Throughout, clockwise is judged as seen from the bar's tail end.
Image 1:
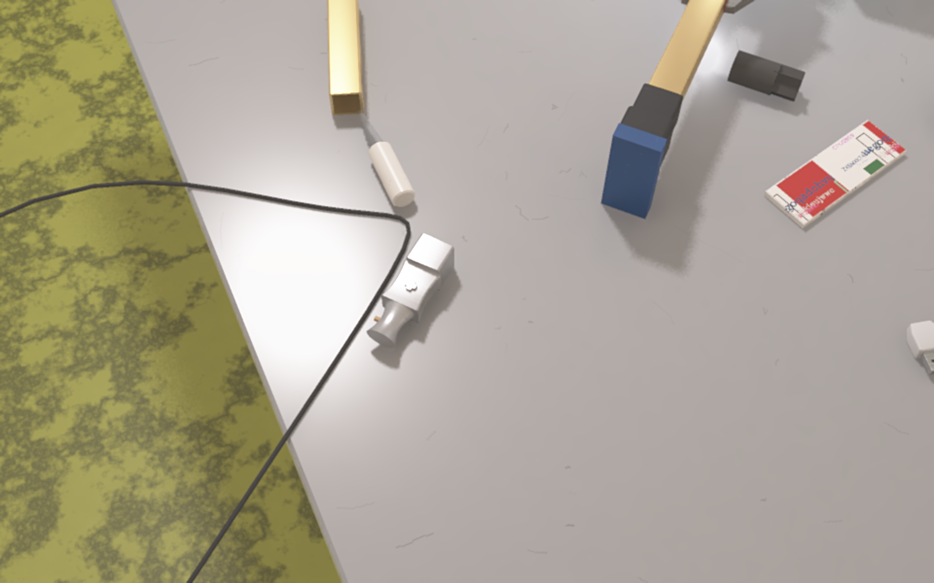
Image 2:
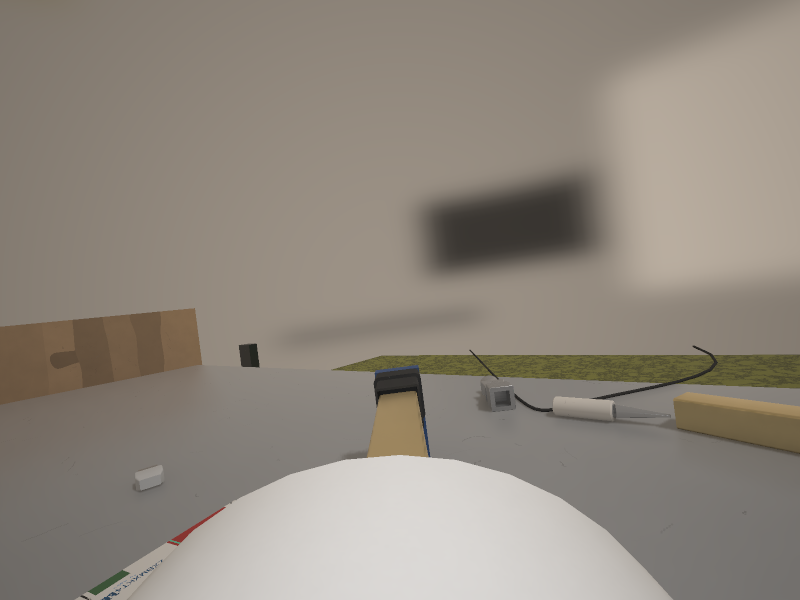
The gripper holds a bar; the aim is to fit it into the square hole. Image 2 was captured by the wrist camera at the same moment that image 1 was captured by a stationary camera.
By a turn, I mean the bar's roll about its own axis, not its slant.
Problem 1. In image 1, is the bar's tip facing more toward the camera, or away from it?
toward
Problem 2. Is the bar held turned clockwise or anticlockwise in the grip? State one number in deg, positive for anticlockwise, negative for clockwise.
7
